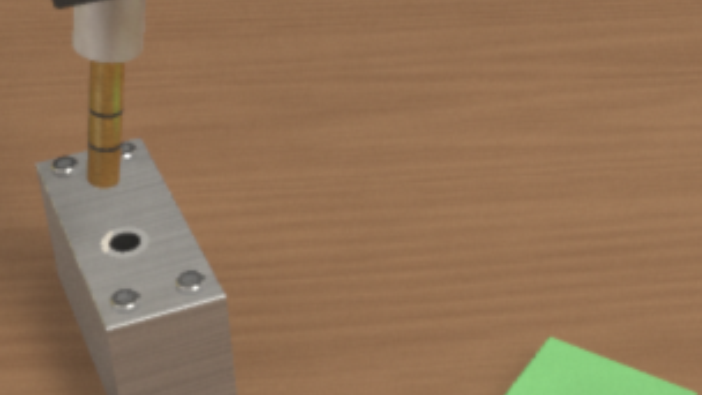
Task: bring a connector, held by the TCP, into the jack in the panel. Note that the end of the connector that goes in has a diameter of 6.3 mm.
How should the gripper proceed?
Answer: Tilt the connector's tail end 10 degrees to the left, pivoting on its lower end. Shift the connector 2.3 mm to the right and 5.1 mm further from the camera. Then slide it straight in.
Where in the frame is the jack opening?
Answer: (125, 242)
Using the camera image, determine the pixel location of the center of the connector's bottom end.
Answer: (103, 182)
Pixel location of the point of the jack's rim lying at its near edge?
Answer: (126, 252)
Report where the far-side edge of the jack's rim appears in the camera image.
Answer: (123, 232)
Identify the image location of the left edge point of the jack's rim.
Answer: (108, 244)
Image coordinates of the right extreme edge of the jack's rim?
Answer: (141, 239)
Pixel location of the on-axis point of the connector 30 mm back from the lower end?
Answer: (108, 45)
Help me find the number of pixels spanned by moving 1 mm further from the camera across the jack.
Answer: 3.0
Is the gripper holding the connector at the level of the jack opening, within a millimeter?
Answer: No
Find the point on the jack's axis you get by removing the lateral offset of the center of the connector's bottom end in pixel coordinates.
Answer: (112, 166)
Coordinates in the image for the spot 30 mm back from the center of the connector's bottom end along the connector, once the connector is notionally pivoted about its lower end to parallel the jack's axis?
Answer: (80, 48)
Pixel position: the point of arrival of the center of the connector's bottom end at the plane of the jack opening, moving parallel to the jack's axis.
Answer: (116, 259)
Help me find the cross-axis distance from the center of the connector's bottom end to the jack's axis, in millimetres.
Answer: 5.6 mm
